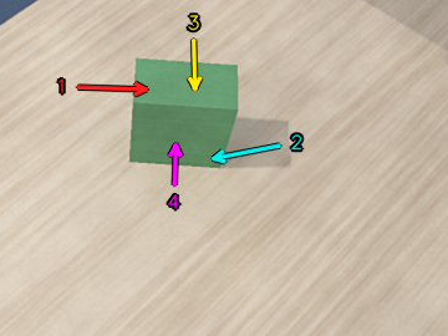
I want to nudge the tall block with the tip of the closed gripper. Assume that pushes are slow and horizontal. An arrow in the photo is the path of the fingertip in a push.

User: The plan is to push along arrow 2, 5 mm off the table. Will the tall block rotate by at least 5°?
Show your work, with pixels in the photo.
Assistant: The push goes from [279, 145] to [213, 158].
In the photo, it goes mostly left.
The center of mass is at [180, 116]. Projected to the push's height, it's at [175, 140].
The push's line passes below the center of mass.
Pushing left, below the center of mass, turns it clockwise.
Answer: Yes
